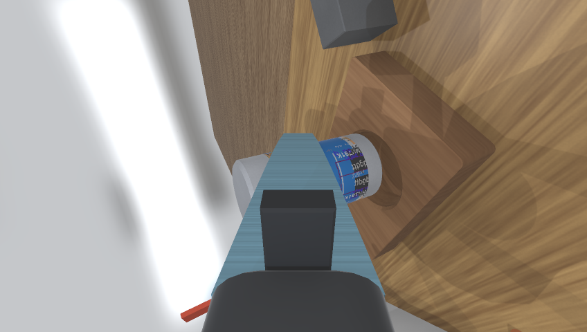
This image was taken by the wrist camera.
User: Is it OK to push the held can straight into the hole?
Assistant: No. Swing the held can's back end 4° toward the bottom of the picture and 3° to the far side, pivoting on its leading end. Move the held can 6.0 mm toward the bottom of the picture and 4.0 mm to the near side. Then push it straight in.

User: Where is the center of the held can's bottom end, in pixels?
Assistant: (361, 164)

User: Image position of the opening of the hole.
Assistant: (370, 170)

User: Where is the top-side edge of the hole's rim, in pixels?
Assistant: (355, 134)

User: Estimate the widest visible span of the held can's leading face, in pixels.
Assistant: 58 px

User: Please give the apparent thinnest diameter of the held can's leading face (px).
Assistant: 35 px

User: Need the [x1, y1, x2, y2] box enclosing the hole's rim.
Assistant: [346, 132, 399, 207]

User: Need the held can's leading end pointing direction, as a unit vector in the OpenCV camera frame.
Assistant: [0.89, -0.23, 0.40]

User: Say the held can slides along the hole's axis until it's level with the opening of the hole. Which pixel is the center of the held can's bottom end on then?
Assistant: (363, 163)

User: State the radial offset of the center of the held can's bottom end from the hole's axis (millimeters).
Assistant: 7.2 mm
